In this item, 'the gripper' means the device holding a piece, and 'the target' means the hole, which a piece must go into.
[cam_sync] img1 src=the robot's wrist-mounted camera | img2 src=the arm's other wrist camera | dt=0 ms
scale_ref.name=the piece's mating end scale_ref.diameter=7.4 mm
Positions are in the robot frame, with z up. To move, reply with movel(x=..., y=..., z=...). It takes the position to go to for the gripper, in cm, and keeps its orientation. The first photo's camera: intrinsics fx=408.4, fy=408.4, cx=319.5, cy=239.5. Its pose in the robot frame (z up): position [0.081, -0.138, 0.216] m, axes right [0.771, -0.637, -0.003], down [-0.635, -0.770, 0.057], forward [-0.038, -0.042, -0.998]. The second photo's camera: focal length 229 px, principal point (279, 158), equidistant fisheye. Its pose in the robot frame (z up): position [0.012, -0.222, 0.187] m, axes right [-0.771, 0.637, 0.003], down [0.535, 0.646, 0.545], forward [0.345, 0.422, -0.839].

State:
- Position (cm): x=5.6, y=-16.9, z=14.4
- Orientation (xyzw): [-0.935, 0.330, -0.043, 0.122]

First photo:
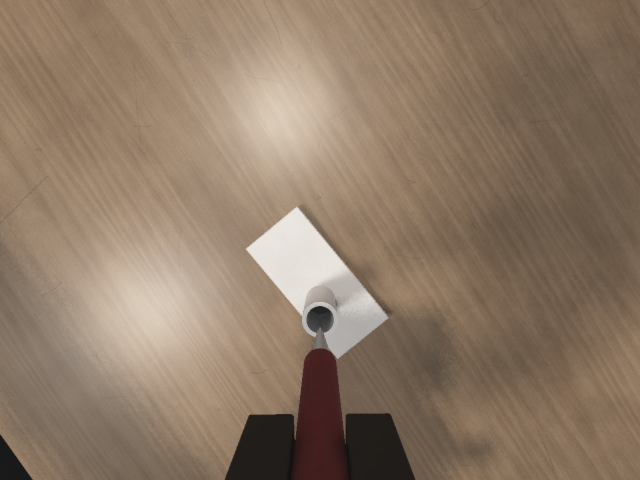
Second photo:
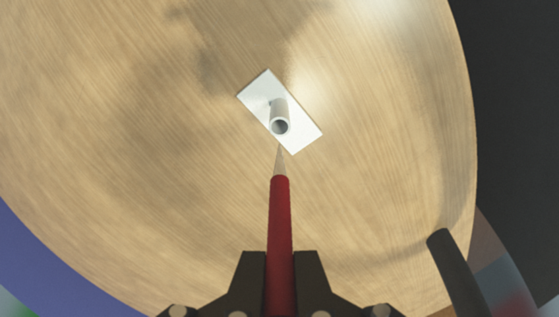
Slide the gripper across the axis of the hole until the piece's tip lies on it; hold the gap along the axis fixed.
movel(x=5.5, y=-17.0, z=14.4)
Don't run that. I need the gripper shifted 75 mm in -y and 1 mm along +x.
movel(x=5.7, y=-24.4, z=14.4)
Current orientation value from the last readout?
[-0.935, 0.330, -0.043, 0.122]
